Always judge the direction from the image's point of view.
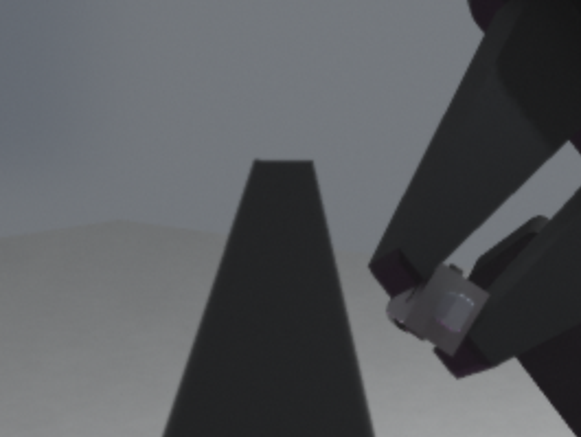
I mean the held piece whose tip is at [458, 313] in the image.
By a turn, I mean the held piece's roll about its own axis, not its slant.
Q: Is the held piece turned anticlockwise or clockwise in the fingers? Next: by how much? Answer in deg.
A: anticlockwise, 17.2°
